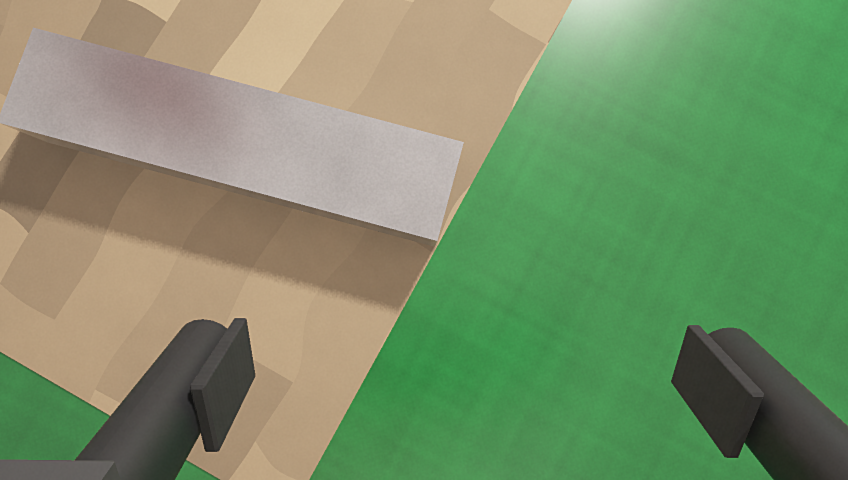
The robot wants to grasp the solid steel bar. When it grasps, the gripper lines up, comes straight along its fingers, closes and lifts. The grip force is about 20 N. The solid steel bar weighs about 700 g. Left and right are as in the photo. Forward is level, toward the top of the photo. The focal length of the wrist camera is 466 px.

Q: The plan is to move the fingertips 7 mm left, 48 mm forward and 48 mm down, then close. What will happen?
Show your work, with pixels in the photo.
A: Open fingertips: (289, 171) and (562, 177)
Their height above the table: 19 mm
Way in: a finger hits the solid steel bar at (285, 196).
Answer: A finger hits the solid steel bar on the way in.

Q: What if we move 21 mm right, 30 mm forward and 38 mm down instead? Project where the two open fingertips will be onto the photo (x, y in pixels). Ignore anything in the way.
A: (377, 223) and (671, 229)

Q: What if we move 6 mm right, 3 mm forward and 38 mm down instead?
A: (322, 319) and (624, 324)
